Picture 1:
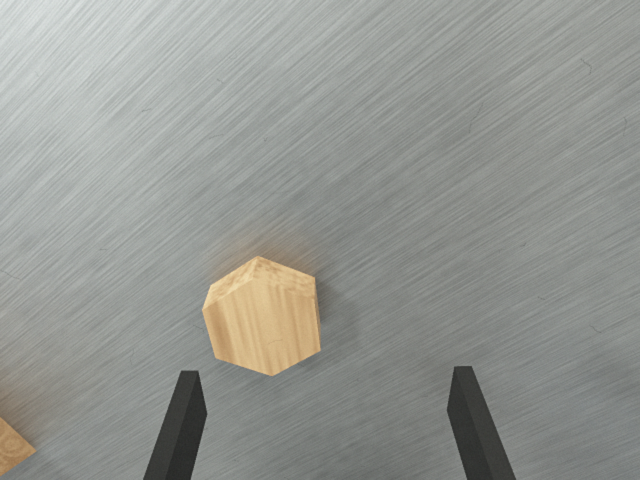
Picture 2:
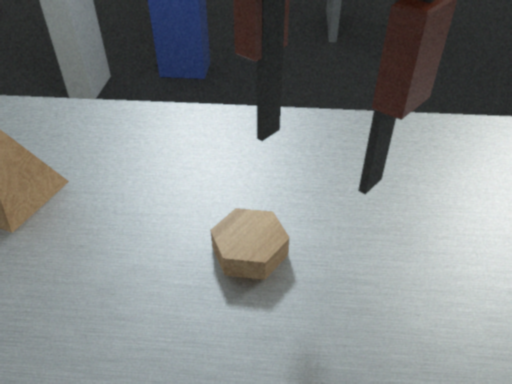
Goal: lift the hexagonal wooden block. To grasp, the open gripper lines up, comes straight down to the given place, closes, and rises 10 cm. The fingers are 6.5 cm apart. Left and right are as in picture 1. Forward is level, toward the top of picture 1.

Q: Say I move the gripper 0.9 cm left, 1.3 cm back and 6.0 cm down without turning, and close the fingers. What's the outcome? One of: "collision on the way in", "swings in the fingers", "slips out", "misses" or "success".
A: collision on the way in

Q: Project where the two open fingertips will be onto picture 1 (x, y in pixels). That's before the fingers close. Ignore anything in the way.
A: (217, 293) and (383, 290)

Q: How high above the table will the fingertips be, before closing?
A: 1.1 cm
